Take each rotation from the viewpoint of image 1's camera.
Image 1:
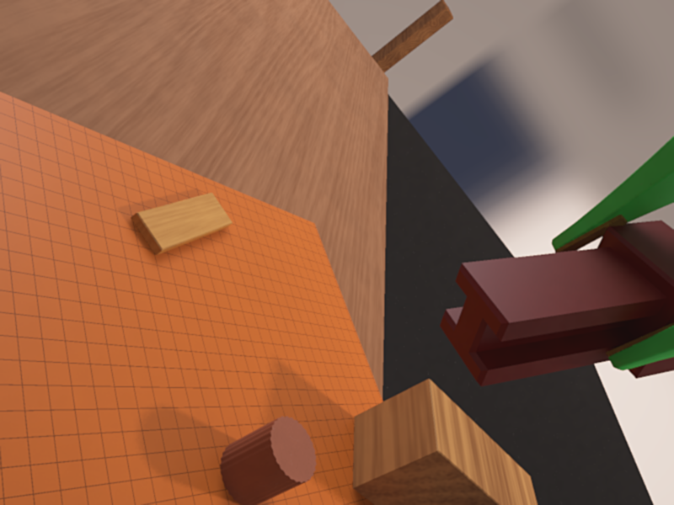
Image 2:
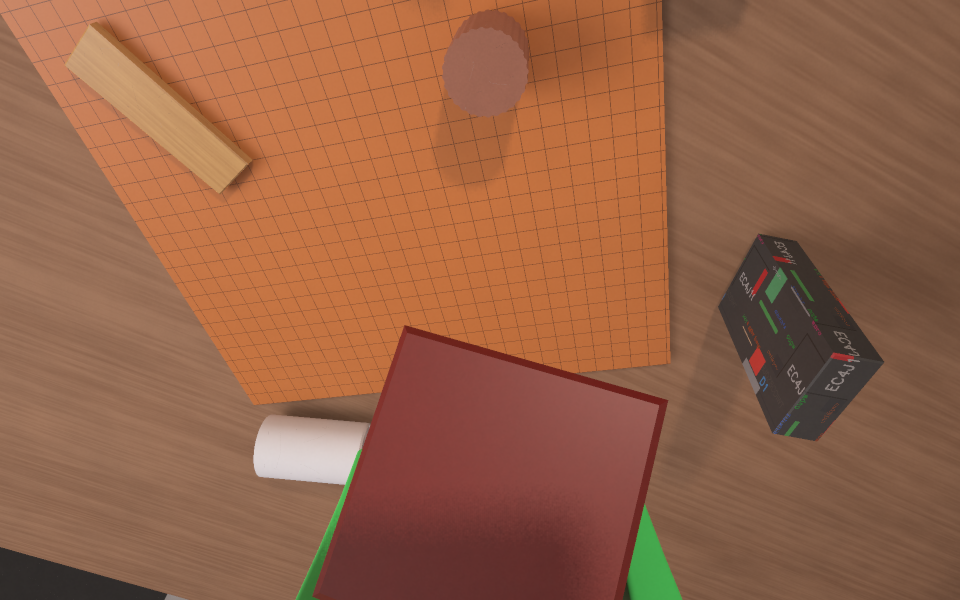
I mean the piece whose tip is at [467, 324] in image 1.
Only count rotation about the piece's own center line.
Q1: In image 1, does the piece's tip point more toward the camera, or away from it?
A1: toward

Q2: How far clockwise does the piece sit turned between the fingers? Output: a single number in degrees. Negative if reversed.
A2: -18
